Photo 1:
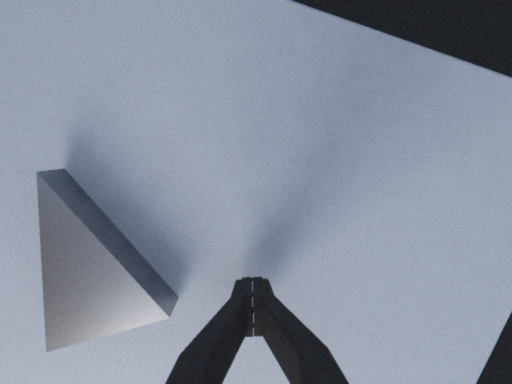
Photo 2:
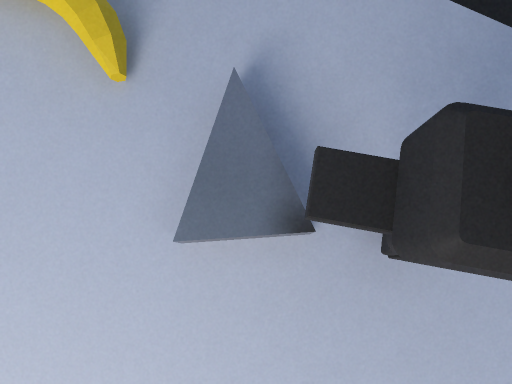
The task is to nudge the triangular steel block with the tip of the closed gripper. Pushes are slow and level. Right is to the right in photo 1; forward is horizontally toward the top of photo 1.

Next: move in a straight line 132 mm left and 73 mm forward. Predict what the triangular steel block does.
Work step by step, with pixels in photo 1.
The push goes from (252, 295) to (18, 181).
In photo 1, it goes mostly left.
The center of mass is at (96, 275).
The push's line passes above the center of mass.
Pushing left, above the center of mass, turns it counterclockwise.
Answer: It slides, and turns counterclockwise by about 20° (seen from above).
